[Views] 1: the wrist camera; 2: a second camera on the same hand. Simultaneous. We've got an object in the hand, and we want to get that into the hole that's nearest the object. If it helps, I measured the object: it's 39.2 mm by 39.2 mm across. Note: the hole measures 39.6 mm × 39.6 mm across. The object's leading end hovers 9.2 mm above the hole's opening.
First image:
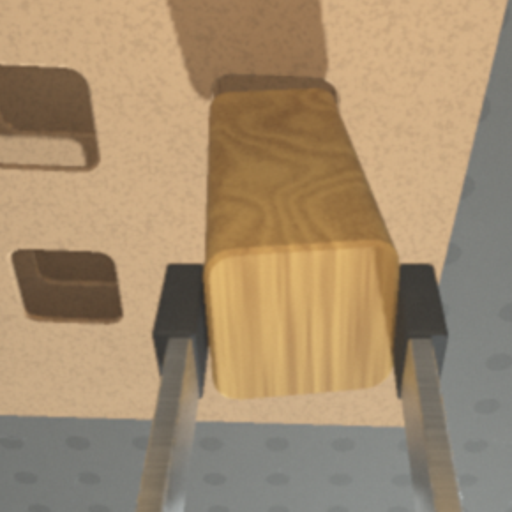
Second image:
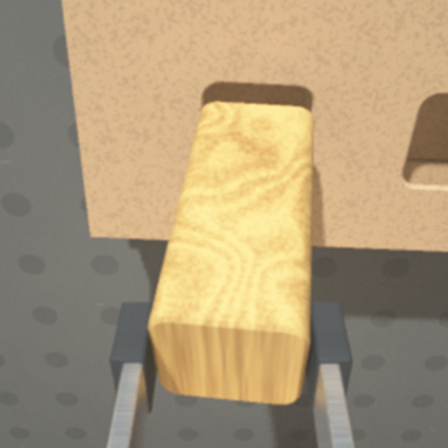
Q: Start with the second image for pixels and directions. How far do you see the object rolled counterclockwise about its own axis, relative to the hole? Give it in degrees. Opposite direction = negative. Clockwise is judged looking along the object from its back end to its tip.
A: 3
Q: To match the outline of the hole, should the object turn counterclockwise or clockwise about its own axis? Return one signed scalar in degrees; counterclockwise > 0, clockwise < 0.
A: -3
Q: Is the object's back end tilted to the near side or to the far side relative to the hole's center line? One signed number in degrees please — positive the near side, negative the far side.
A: -10
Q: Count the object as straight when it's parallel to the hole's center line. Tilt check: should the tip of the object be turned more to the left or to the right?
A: left
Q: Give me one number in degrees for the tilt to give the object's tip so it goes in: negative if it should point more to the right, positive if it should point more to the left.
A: +7°
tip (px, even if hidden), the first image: (273, 146)
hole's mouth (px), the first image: (274, 130)
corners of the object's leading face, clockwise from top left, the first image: (211, 94), (332, 89), (330, 194), (218, 201)
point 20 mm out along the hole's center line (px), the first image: (272, 167)
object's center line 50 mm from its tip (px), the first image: (287, 230)
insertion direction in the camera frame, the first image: [0.00, -0.59, 0.80]
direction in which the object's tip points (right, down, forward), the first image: [-0.11, -0.44, 0.89]
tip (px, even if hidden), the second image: (255, 147)
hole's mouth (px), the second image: (255, 135)
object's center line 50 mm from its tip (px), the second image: (242, 254)
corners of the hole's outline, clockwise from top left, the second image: (203, 82), (315, 88), (301, 182), (201, 177)
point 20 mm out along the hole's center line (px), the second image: (257, 163)
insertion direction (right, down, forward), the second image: [0.00, -0.59, 0.80]
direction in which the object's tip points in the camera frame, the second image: [0.11, -0.72, 0.68]
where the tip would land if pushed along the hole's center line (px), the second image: (255, 135)
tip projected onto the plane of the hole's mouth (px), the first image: (274, 130)
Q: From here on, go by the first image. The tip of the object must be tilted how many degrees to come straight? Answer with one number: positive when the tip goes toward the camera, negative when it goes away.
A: +11°
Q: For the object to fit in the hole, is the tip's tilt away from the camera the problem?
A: Yes
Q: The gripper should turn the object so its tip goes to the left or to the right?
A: So the tip goes to the right.
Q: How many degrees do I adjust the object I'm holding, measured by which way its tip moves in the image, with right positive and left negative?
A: 5°
